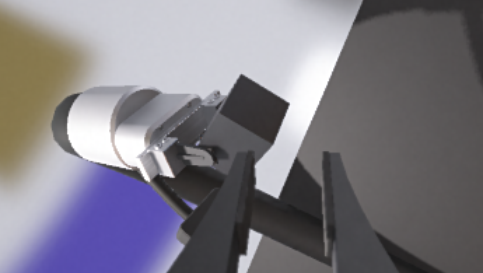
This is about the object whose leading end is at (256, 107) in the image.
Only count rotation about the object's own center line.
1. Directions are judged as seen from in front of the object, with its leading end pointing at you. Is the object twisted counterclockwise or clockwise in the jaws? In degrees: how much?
Counterclockwise, 15.3 degrees
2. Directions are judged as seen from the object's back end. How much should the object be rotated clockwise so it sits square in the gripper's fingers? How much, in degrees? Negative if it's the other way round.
-15.3
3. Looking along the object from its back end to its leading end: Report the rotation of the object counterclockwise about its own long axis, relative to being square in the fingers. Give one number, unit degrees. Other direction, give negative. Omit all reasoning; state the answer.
-15.3
